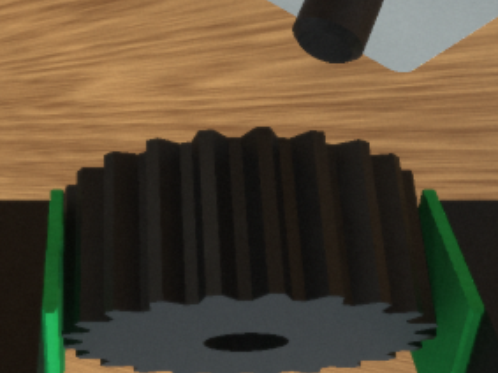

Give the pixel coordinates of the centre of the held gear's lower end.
(236, 197)

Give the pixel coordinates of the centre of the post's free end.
(324, 47)

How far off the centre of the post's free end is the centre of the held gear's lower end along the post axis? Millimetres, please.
17.4 mm

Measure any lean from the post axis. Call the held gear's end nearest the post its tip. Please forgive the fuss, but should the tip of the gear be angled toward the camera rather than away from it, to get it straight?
Yes

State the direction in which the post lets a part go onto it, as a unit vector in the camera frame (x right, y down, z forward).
[0.43, -0.80, 0.43]

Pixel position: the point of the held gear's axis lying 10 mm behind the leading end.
(243, 301)

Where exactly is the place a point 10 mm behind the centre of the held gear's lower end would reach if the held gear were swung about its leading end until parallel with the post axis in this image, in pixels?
(195, 291)

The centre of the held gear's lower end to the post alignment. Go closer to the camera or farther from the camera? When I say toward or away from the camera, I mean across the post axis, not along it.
closer

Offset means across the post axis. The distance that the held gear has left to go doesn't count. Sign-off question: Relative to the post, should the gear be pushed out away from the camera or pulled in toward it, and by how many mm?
In toward the camera, 3.0 mm

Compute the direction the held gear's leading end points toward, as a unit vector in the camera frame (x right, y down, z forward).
[0.00, -0.87, 0.49]

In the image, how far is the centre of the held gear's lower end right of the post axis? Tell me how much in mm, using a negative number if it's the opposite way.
-2.2

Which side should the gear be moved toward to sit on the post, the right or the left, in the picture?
right

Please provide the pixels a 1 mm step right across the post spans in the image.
10.1

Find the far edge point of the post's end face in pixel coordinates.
(318, 59)

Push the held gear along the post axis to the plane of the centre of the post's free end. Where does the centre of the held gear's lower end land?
(298, 52)

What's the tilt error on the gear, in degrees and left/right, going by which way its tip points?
25° left

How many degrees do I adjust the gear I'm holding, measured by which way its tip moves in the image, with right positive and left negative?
25°

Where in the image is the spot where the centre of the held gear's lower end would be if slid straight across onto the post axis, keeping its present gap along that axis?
(262, 196)
